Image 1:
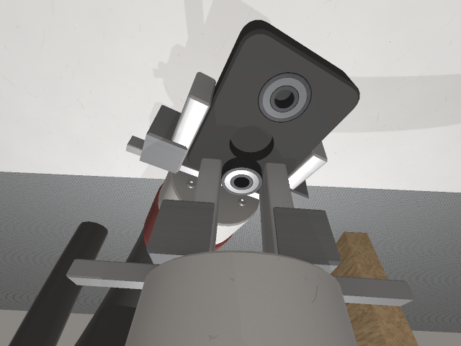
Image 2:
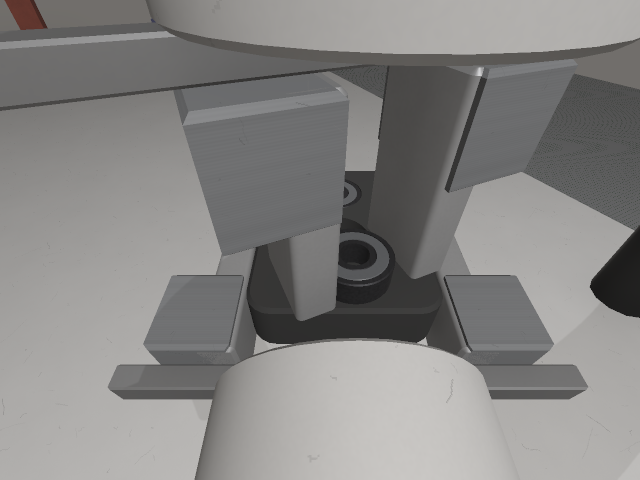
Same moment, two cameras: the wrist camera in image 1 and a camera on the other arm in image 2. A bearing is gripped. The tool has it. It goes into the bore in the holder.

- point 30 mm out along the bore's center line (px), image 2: (340, 149)
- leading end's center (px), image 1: (241, 172)
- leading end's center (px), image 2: (352, 272)
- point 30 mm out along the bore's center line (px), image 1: (253, 193)
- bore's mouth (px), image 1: (251, 144)
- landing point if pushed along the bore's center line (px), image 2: (352, 277)
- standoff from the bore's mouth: 1.9 mm
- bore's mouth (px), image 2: (336, 237)
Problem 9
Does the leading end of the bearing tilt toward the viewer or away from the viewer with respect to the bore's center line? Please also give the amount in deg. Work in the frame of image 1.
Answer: 0°
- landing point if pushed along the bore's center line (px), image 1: (241, 169)
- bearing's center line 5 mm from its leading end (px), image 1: (241, 179)
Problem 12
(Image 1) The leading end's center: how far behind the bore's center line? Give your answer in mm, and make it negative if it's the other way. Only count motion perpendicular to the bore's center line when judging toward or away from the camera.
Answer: 16.1
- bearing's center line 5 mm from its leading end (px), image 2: (354, 260)
